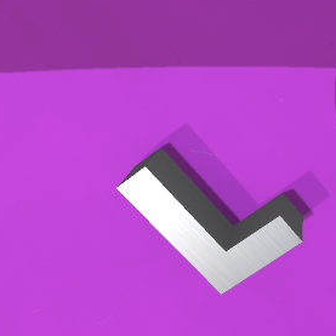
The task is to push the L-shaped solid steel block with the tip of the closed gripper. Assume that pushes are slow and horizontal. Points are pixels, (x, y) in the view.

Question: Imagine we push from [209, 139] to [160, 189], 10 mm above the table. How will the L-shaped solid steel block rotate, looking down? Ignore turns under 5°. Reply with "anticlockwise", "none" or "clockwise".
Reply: anticlockwise
